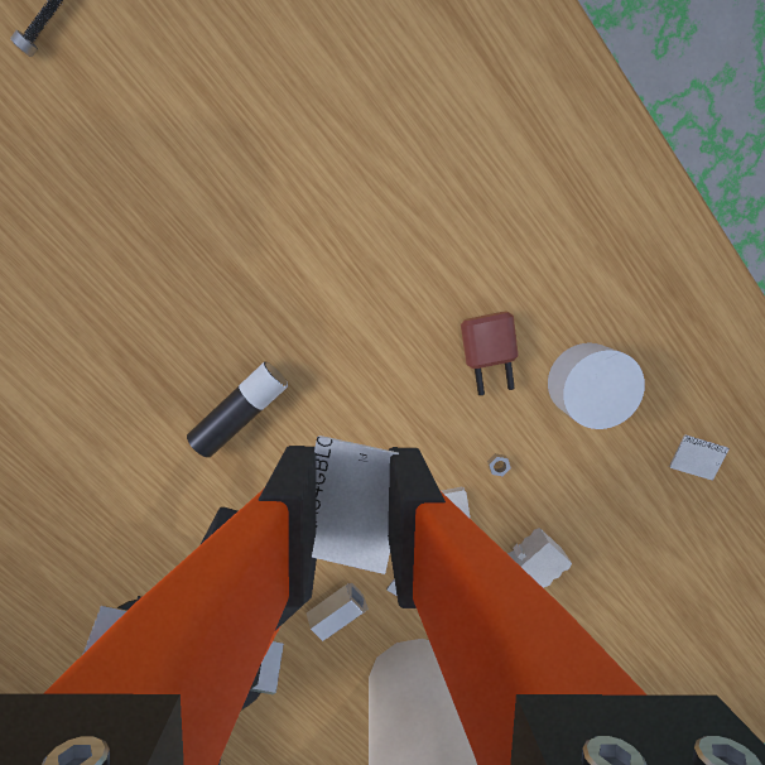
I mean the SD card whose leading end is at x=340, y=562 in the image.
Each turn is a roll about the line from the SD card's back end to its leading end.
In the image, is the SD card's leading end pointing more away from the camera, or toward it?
Away
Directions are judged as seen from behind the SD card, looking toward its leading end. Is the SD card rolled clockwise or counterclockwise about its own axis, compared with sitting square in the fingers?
Clockwise
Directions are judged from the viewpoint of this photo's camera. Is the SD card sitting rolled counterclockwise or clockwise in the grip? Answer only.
Clockwise
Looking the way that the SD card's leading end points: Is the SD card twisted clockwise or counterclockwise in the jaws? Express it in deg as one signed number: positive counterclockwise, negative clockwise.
-8
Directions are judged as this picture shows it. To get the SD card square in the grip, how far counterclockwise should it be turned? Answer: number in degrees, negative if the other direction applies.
8
